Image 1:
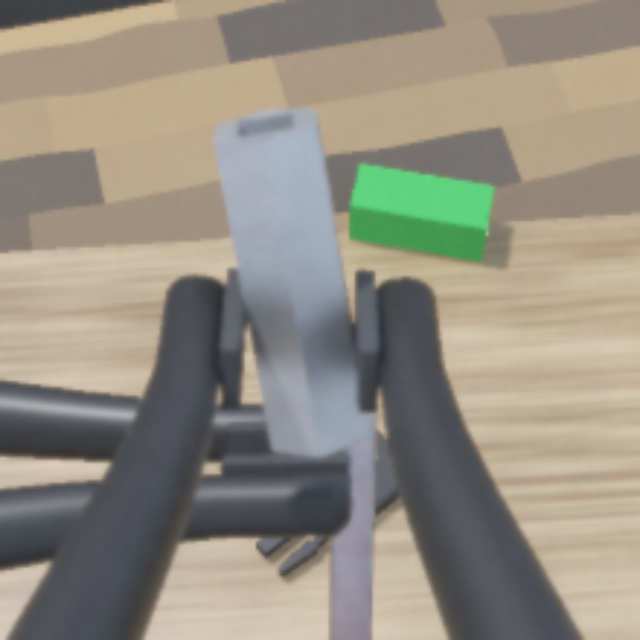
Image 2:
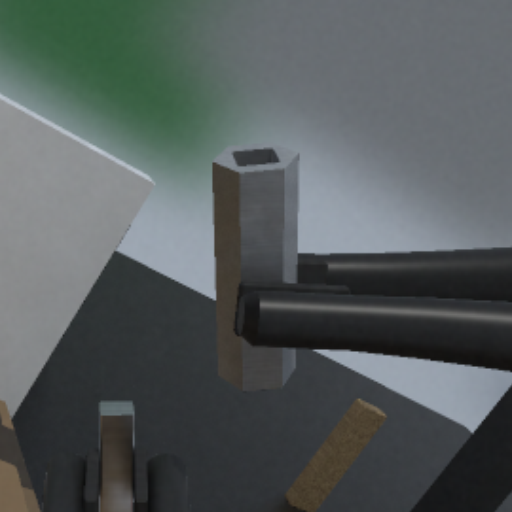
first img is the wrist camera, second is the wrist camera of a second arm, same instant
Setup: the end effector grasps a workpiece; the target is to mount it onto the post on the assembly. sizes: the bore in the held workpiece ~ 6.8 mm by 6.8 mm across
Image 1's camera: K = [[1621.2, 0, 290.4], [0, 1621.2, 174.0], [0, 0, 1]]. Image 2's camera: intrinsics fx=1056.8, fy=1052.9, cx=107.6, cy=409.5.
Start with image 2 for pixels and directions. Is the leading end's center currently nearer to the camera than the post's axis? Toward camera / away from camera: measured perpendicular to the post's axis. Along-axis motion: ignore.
yes
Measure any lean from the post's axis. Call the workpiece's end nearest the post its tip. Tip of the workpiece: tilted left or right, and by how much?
Right by 4.2°
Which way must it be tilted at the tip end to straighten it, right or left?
left
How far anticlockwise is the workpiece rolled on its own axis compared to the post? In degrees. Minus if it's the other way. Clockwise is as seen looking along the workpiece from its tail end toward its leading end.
-0.1
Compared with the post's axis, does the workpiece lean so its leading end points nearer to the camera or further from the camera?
further
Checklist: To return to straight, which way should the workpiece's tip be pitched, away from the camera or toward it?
The tip should be pitched 10.1° toward the camera.
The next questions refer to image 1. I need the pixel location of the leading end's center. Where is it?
(320, 433)
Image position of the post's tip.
(354, 390)
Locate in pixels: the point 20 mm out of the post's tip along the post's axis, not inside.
(356, 263)
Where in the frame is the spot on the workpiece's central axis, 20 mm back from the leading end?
(294, 285)
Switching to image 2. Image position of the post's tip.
(116, 408)
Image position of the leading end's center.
(256, 373)
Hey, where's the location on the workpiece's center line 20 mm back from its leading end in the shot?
(256, 273)
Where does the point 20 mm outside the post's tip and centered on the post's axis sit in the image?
(117, 306)
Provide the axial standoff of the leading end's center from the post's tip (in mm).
9 mm
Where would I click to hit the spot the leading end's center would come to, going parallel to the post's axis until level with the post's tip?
(253, 417)
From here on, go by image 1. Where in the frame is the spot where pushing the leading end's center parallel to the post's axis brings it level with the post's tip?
(320, 492)
